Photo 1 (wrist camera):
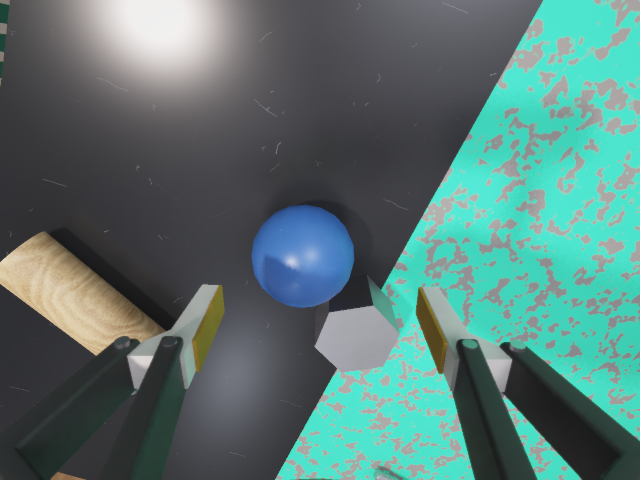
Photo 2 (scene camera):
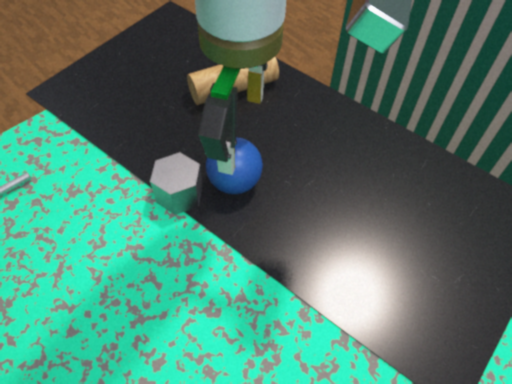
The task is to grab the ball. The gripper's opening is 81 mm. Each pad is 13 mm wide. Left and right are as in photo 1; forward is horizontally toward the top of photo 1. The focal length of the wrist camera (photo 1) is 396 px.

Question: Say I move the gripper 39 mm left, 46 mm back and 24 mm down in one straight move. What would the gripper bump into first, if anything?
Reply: Nothing

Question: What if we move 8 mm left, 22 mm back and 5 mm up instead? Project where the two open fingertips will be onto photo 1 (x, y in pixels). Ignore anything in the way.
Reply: (208, 347) and (396, 349)

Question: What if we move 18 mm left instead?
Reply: (181, 298) and (374, 300)

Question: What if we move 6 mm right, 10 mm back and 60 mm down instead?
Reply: (259, 258) and (401, 260)

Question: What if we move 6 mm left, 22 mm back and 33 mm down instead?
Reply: (231, 301) and (388, 303)
